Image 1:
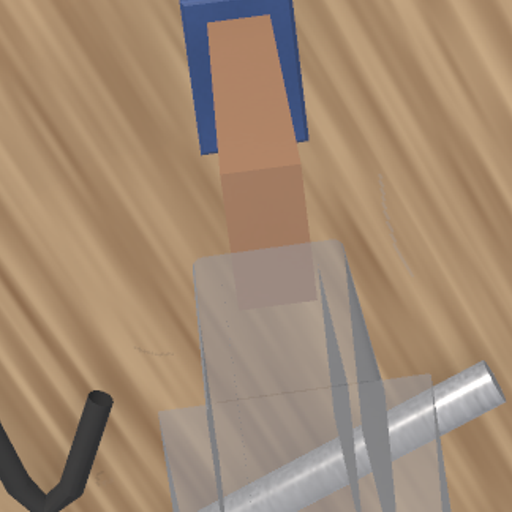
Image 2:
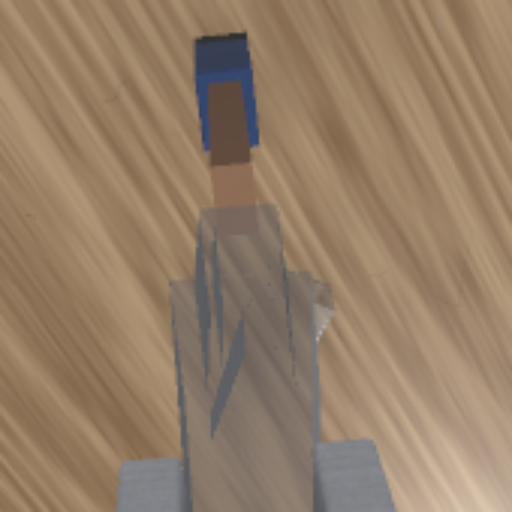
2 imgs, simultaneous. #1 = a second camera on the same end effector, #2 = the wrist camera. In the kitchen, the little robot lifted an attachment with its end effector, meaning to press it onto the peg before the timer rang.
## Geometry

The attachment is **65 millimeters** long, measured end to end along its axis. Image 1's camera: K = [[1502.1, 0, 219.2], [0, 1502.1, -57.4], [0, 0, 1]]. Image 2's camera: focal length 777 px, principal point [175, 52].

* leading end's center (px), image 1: [278, 348]
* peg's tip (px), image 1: [269, 238]
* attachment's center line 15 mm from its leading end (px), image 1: [296, 445]
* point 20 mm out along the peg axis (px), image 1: [283, 334]
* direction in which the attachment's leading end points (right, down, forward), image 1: [-0.07, -0.31, 0.95]
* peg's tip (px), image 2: [234, 200]
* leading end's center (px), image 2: [243, 259]
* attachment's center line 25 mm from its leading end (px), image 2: [246, 345]
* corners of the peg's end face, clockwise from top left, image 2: [209, 167], [251, 162], [259, 232], [218, 236]
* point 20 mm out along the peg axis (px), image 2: [239, 252]
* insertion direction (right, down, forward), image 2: [0.03, -0.31, 0.95]
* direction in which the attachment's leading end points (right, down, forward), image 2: [0.06, -0.28, 0.96]
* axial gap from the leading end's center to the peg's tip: 22 mm
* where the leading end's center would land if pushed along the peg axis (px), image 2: [237, 200]
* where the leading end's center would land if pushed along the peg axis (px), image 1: [263, 238]
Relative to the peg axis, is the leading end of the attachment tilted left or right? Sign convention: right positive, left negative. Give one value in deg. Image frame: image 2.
2
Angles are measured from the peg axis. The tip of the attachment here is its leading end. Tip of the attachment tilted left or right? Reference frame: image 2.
Right
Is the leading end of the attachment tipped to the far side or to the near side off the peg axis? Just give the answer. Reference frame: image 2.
far side
